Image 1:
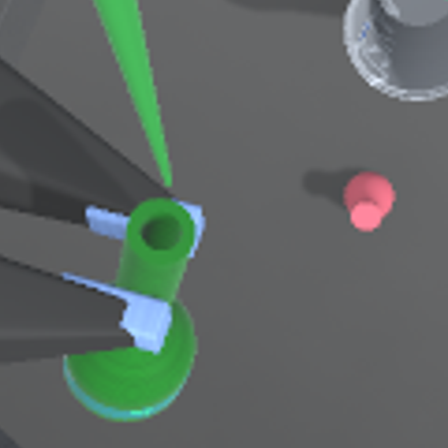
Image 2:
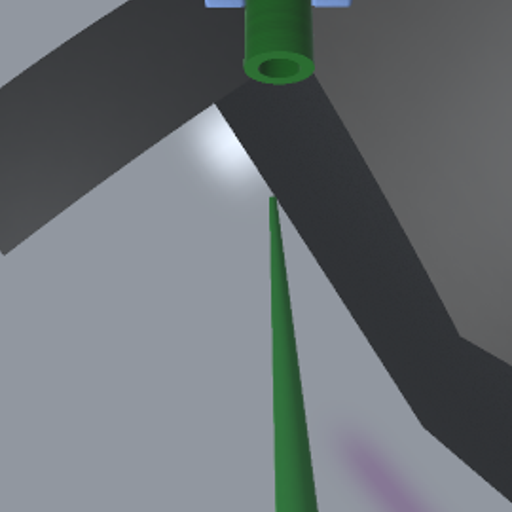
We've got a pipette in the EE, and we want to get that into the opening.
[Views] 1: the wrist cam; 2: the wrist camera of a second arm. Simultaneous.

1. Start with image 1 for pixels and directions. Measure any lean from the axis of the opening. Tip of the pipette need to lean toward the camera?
No

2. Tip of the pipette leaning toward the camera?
Yes

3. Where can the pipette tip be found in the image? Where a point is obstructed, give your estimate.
(168, 182)

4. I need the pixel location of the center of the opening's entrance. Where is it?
(161, 231)

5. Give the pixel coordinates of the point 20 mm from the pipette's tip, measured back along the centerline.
(146, 106)

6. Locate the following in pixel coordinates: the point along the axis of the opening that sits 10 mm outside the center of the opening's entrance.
(167, 209)

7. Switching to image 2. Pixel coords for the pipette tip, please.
(272, 197)

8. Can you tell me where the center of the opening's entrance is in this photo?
(279, 68)

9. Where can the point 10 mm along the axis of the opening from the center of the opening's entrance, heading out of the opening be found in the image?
(279, 122)

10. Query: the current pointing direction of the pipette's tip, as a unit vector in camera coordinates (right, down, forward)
[-0.06, -0.86, 0.50]

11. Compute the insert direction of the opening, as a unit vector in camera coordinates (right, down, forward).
[0.00, -0.97, 0.24]

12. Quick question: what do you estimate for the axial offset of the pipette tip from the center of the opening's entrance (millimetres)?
23.0

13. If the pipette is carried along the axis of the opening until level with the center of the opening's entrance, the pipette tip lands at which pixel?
(272, 66)

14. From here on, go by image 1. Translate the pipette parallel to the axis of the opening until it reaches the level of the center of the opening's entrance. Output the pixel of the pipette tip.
(155, 235)

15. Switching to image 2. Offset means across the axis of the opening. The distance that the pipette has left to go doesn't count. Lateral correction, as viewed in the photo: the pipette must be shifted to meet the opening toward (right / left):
Right

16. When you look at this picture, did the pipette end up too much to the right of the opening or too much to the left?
left
